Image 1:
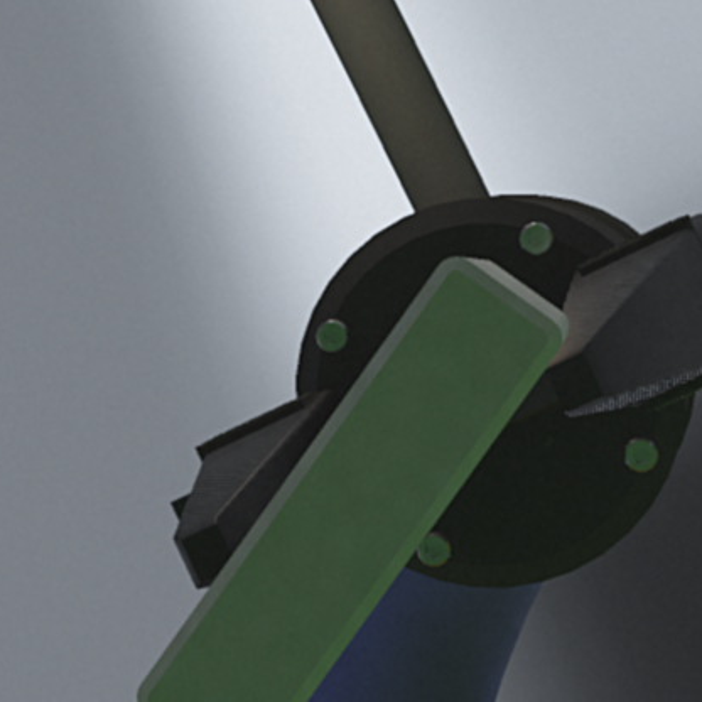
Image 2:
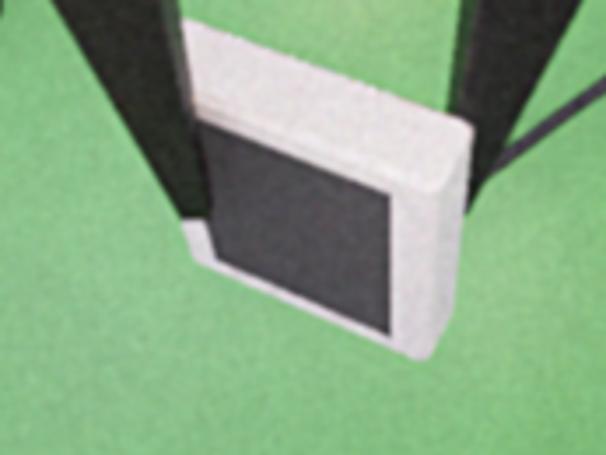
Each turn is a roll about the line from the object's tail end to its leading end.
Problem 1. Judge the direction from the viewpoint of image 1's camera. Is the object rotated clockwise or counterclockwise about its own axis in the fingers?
counterclockwise
